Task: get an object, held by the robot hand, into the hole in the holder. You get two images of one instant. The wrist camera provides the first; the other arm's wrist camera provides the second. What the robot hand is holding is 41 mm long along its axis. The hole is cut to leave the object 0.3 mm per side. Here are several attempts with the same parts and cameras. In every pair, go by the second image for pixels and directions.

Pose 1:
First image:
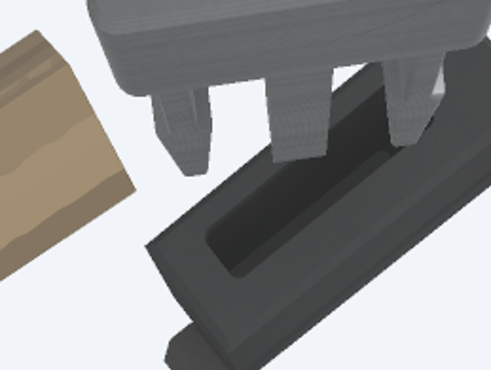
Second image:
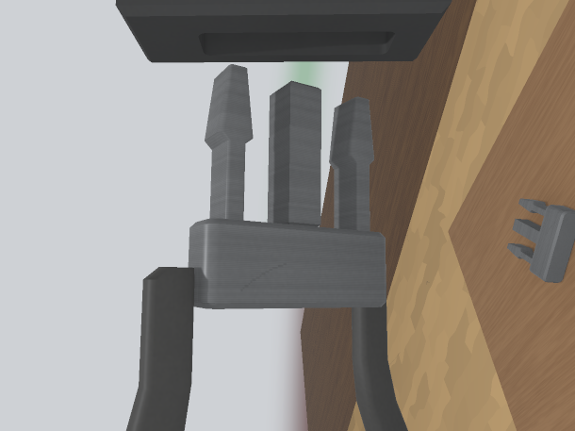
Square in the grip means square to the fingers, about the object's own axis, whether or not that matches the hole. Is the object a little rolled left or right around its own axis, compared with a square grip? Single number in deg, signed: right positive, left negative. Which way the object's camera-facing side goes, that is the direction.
-7
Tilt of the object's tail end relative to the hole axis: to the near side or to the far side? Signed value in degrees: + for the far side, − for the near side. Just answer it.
0
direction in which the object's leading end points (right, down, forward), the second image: [0.02, -0.99, 0.12]
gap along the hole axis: 0.0068 m

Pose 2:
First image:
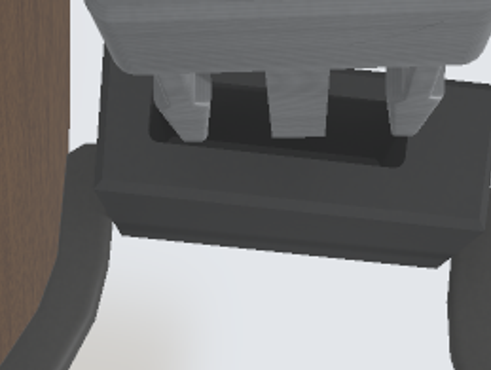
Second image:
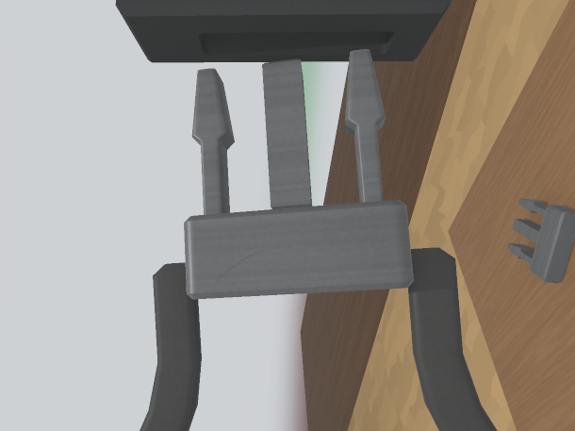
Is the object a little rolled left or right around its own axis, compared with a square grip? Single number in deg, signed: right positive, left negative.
0
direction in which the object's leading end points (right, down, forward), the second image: [-0.06, -0.99, 0.12]
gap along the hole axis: 0.0044 m

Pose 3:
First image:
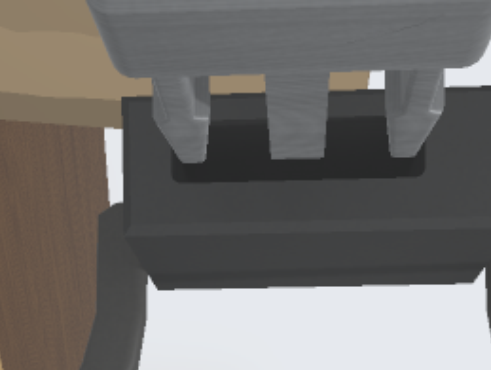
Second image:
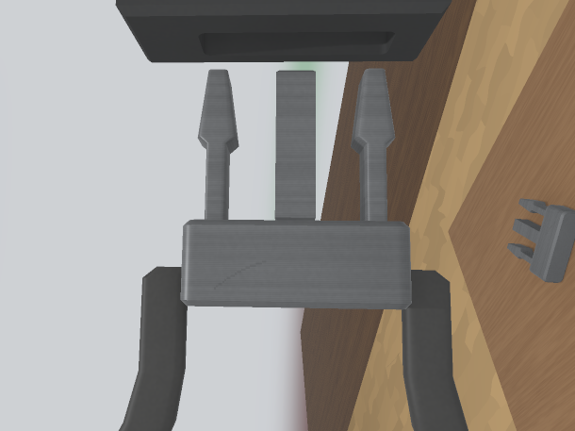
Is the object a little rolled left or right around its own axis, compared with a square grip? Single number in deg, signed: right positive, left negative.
0
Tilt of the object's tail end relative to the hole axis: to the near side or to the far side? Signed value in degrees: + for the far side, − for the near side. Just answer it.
0
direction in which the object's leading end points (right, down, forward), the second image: [0.01, -0.99, 0.12]
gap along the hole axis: 0.0065 m

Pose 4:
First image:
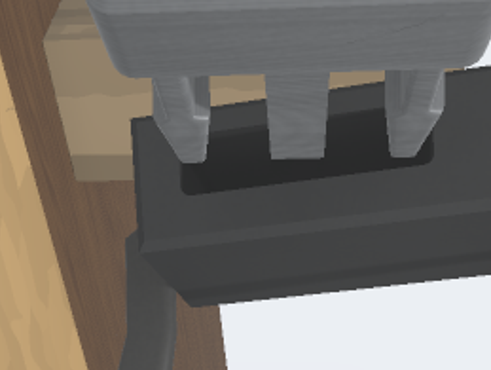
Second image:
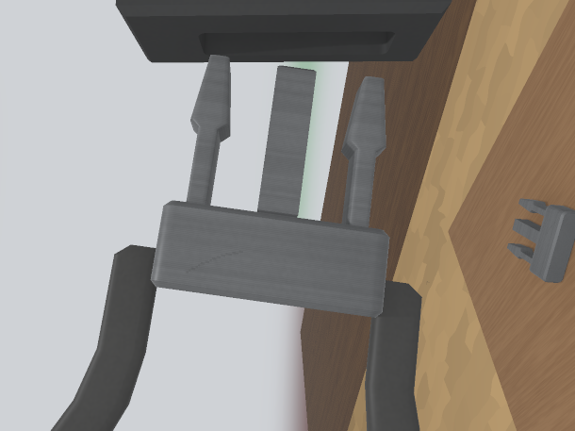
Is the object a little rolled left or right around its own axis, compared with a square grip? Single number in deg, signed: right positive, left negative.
0
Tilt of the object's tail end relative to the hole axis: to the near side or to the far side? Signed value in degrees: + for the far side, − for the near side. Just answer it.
-2
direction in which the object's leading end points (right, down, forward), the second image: [0.14, -0.98, 0.15]
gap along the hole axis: 0.0061 m

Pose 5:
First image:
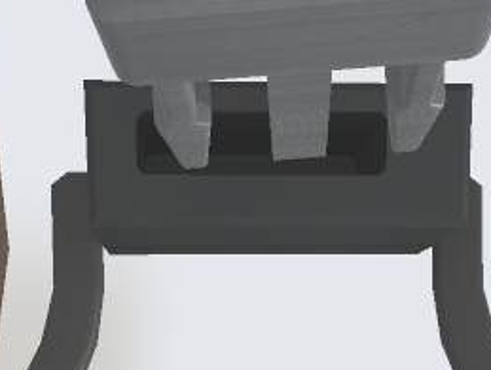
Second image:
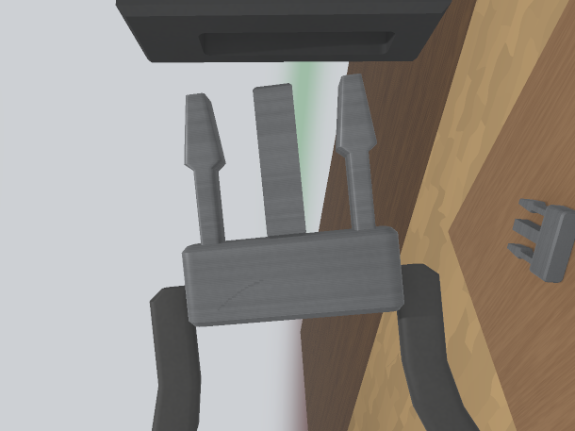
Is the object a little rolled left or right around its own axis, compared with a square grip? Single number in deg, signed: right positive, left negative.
-3
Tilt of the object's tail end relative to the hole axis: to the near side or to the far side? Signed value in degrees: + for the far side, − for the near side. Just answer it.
+8
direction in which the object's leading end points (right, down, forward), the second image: [-0.10, -0.99, -0.02]
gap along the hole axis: 0.0088 m
